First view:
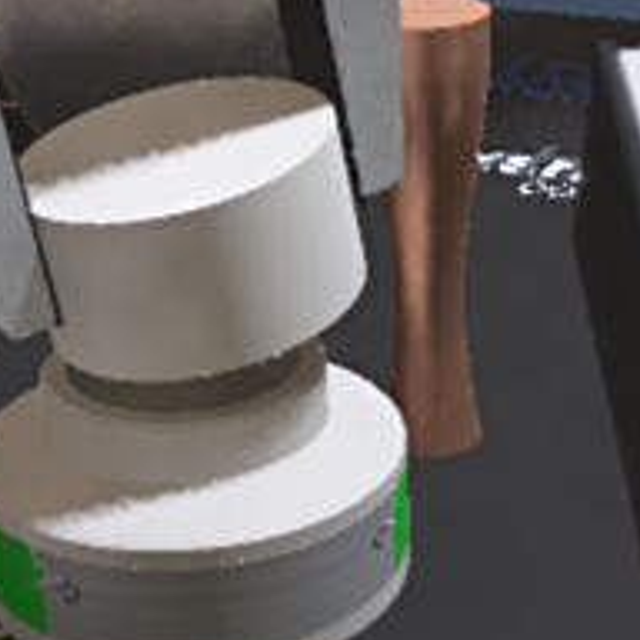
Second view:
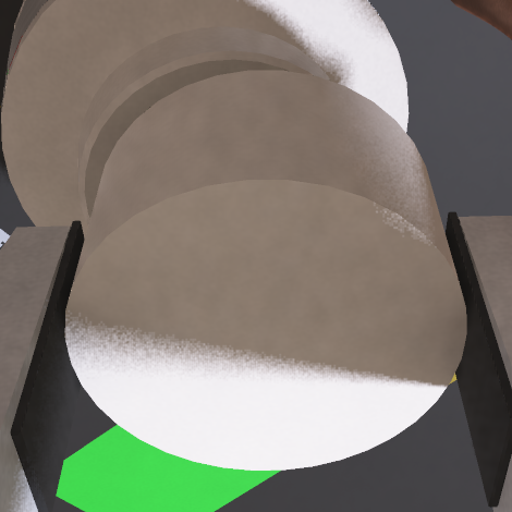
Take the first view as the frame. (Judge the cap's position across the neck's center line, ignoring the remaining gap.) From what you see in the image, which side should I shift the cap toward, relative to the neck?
The left

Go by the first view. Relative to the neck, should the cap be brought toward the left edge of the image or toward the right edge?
It should be brought toward the left edge.

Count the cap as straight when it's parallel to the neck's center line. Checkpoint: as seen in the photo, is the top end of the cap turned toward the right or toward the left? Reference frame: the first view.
left

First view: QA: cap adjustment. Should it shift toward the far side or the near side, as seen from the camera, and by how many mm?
Near side, 1 mm

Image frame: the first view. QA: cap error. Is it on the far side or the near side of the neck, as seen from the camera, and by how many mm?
Far side, 1 mm

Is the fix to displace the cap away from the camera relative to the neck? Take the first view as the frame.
No

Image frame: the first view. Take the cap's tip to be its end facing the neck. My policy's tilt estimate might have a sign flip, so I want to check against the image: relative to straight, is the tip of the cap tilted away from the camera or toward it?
The tip is tilted away from the camera.

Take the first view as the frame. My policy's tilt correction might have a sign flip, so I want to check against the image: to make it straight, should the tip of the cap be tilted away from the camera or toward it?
The tip should be tilted toward the camera.

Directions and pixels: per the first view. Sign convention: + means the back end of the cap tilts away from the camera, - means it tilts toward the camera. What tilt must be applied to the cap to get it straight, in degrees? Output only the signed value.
+4
